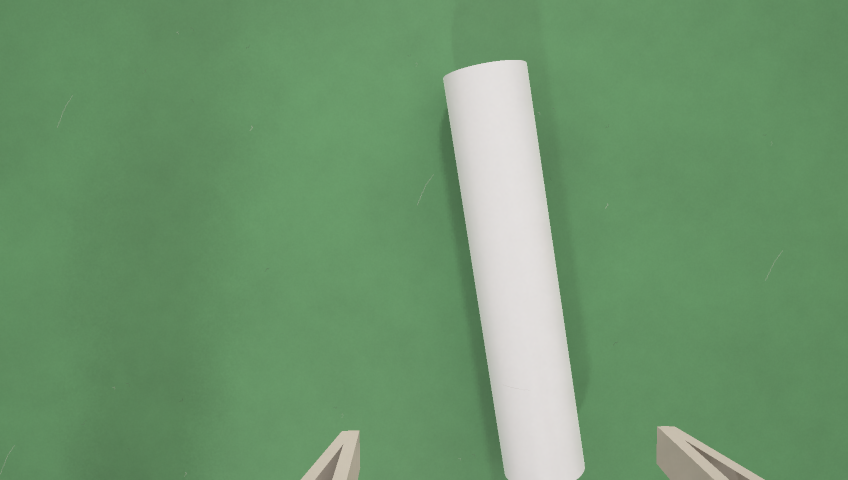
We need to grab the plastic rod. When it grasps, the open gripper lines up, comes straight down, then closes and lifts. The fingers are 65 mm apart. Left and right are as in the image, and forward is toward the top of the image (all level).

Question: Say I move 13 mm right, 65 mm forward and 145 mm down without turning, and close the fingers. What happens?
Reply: It's held firmly, and lifts cleanly.
